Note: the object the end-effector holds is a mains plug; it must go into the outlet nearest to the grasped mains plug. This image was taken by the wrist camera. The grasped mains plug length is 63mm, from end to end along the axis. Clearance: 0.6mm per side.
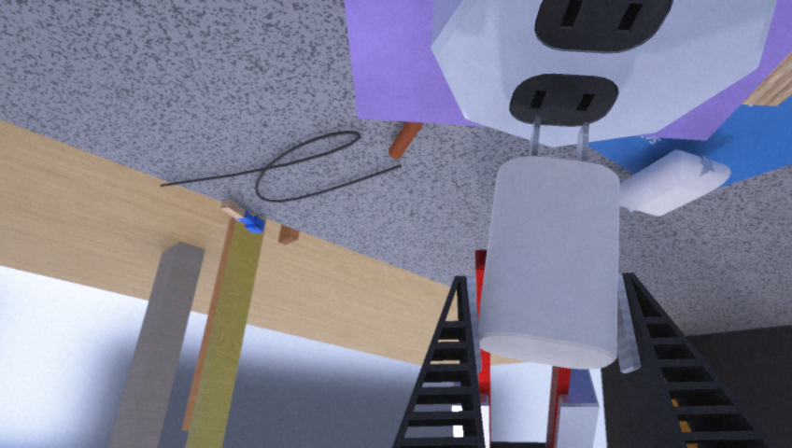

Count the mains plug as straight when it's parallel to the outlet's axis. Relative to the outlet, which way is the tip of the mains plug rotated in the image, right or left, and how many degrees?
Right, 6 degrees

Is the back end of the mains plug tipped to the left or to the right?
left

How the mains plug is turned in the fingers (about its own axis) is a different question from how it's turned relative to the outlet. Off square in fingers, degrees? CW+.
-3°

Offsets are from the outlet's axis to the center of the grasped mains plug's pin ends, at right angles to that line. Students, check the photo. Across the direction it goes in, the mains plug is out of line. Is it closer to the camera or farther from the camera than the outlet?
Farther

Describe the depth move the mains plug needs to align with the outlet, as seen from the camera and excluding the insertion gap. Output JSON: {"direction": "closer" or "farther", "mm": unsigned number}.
{"direction": "closer", "mm": 4.0}

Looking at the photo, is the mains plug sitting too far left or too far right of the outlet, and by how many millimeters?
Too far left, 1.0 mm

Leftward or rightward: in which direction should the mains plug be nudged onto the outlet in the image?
Rightward

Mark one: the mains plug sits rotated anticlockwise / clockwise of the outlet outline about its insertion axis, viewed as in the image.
anticlockwise
